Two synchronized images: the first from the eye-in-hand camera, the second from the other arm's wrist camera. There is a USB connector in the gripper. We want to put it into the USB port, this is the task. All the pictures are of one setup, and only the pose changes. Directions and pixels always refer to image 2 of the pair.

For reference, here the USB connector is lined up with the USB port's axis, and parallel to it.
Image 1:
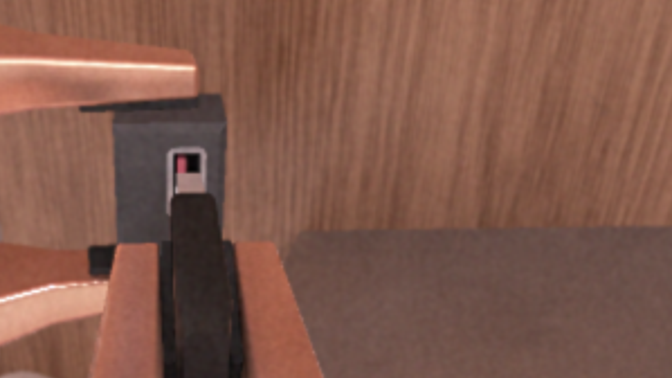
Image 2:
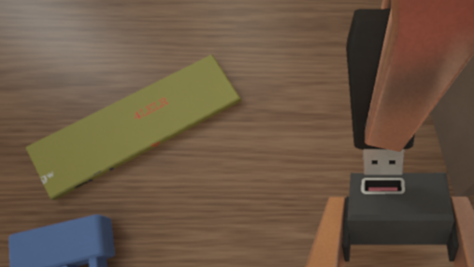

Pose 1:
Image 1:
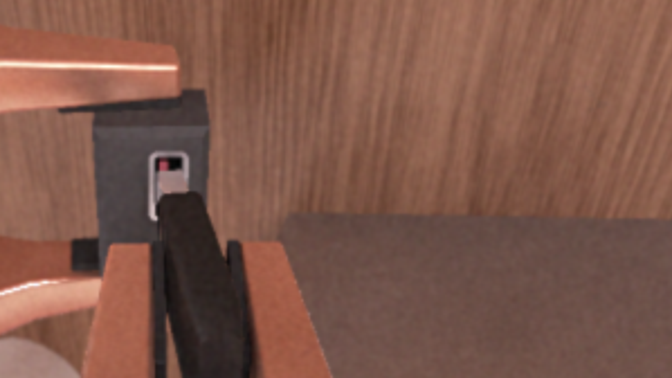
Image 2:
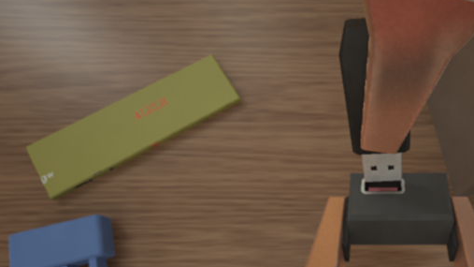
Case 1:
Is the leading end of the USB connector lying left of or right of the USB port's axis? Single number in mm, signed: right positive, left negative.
0

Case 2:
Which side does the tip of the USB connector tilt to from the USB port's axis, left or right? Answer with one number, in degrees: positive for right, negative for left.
3.4

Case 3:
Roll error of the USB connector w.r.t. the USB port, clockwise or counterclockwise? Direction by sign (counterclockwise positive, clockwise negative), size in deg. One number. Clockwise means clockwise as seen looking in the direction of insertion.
0.0

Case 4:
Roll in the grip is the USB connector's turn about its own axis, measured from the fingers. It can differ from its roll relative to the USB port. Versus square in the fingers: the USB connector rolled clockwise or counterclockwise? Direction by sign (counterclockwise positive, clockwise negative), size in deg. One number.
0.2
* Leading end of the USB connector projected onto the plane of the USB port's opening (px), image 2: (383, 185)
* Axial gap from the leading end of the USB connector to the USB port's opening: 4 mm
